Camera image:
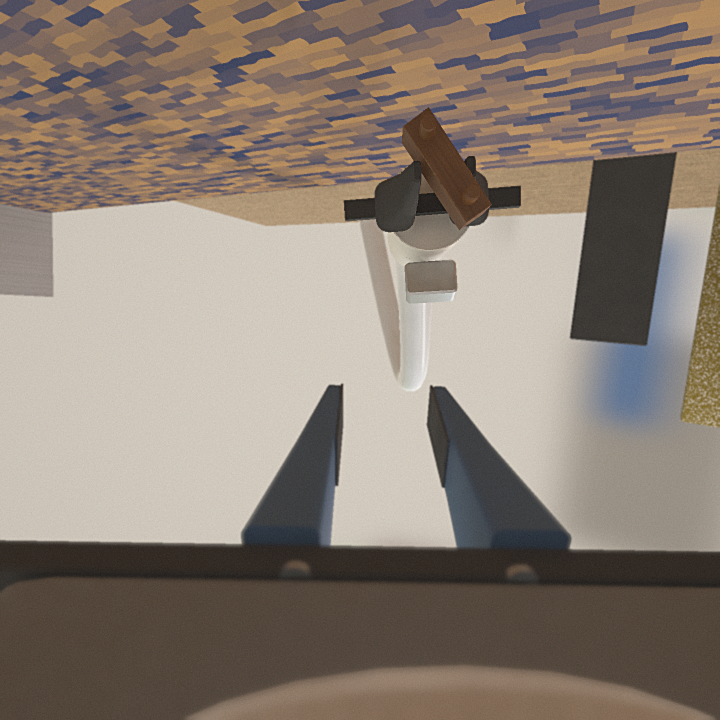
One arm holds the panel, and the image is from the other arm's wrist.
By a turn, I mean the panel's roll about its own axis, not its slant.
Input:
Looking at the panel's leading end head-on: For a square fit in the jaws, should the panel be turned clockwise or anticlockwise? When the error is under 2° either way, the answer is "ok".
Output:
Clockwise
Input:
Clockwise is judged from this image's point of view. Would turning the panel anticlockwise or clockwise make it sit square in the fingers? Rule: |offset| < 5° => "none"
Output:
Clockwise
